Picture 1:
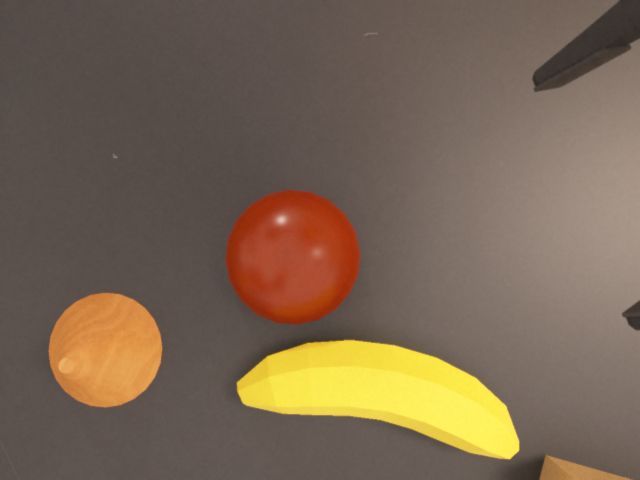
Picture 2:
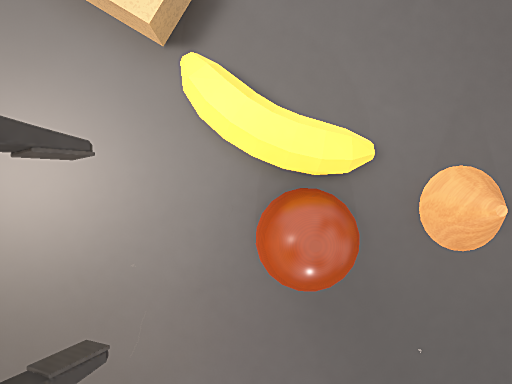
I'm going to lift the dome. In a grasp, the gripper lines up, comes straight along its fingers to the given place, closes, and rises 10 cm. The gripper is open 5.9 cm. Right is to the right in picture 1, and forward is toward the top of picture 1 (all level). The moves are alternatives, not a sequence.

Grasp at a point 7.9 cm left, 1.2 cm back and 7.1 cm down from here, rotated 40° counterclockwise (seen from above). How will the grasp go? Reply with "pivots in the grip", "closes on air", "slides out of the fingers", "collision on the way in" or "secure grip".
secure grip

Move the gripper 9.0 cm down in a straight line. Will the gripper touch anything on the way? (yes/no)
yes
